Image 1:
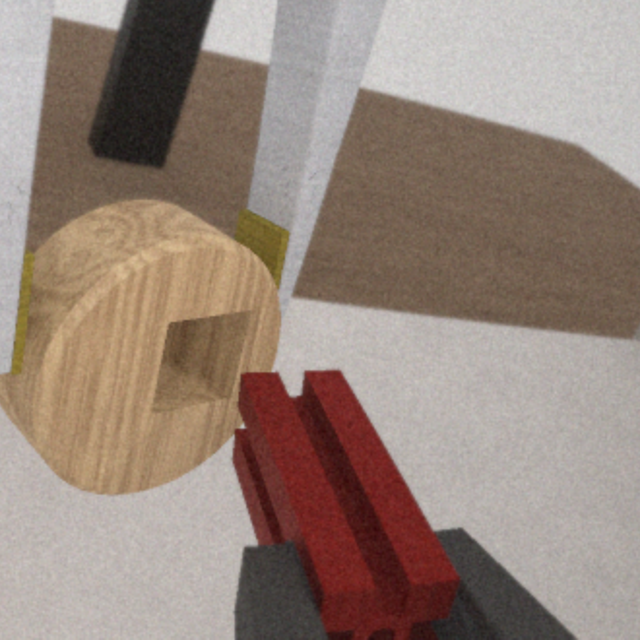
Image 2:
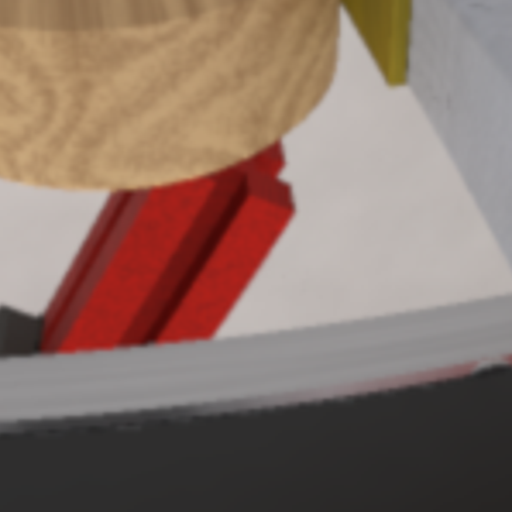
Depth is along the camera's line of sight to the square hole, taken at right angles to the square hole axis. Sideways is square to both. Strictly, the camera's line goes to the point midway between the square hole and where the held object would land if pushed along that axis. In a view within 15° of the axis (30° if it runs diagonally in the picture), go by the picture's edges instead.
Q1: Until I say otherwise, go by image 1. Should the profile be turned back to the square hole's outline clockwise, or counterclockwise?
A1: clockwise
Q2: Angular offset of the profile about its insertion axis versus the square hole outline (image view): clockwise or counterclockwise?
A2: counterclockwise
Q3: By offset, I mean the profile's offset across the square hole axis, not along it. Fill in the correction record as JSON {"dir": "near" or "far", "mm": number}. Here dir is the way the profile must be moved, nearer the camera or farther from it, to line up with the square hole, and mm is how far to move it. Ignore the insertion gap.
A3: {"dir": "near", "mm": 9.4}
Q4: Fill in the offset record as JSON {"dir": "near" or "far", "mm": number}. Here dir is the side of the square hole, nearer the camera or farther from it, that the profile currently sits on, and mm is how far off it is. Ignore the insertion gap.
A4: {"dir": "far", "mm": 9.4}
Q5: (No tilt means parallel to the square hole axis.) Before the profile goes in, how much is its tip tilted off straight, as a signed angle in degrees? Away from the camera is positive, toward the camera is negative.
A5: +23°
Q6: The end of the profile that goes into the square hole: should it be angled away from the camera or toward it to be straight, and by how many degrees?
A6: Toward the camera, 23°
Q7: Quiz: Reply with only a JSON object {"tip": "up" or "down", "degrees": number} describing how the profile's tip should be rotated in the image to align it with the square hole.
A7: {"tip": "down", "degrees": 15}
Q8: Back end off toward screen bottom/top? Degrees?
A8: Toward screen bottom, 15°
